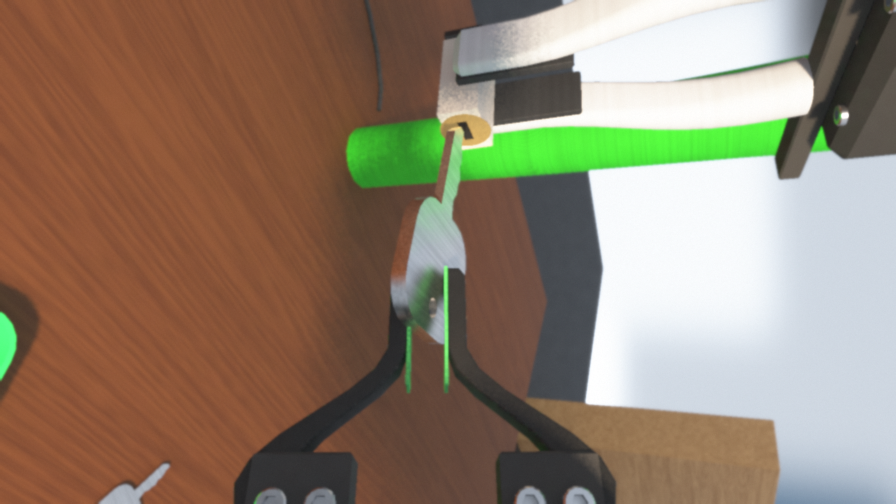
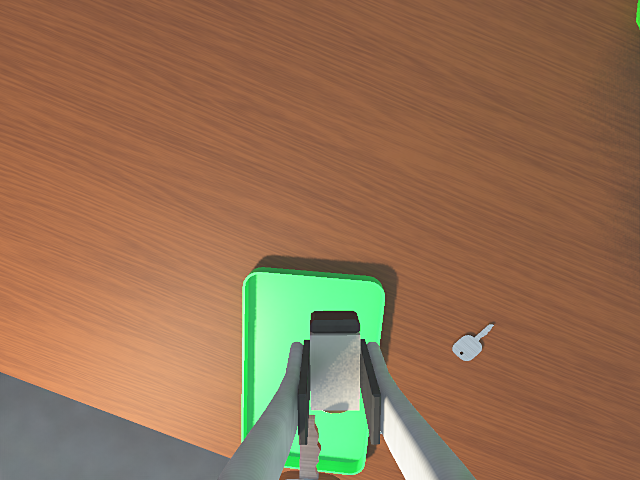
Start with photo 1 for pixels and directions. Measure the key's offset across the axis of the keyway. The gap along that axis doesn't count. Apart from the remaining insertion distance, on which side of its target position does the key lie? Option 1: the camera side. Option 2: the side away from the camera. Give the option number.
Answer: 1
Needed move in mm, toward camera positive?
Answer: -7.3 mm
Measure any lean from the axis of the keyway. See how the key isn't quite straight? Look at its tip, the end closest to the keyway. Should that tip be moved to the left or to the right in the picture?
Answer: Left
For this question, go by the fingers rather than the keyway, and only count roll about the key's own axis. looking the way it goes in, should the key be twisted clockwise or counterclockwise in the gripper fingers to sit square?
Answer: clockwise
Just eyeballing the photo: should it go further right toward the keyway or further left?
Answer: It should go further right.
